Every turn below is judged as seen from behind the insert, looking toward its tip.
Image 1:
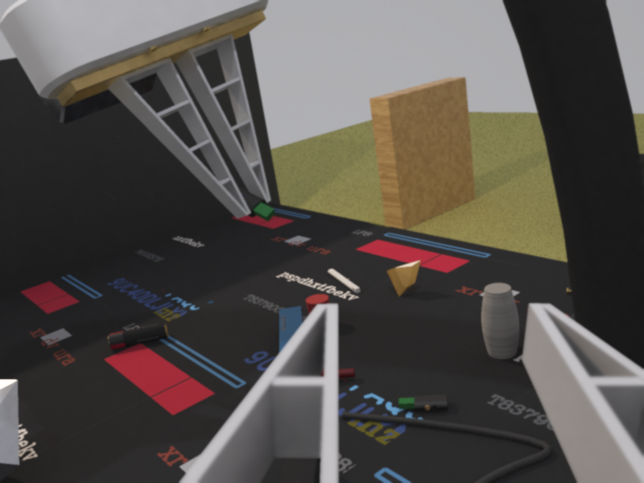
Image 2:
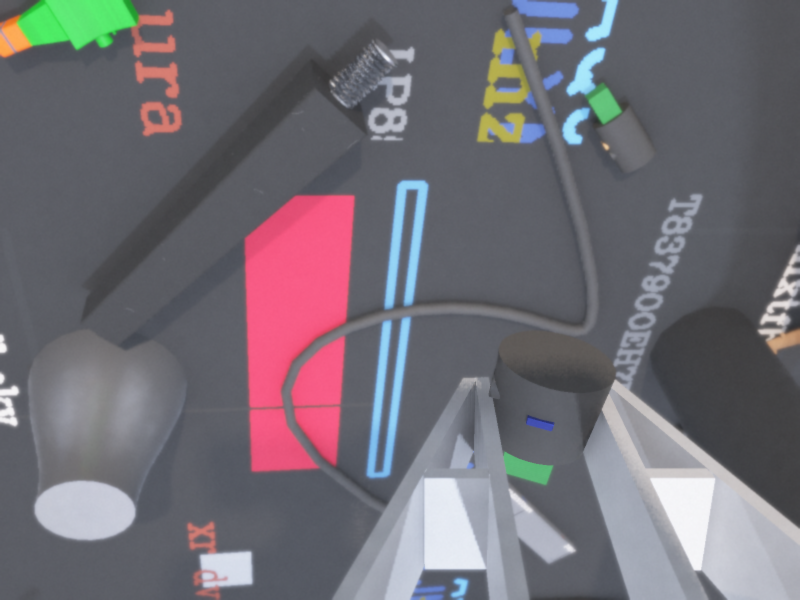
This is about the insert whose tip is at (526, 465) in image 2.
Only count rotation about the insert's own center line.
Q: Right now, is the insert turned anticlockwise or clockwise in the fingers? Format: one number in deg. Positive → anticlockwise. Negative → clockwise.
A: -17
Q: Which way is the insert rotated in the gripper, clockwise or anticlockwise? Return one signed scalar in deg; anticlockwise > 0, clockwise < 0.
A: -17
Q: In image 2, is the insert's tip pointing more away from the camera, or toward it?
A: Away
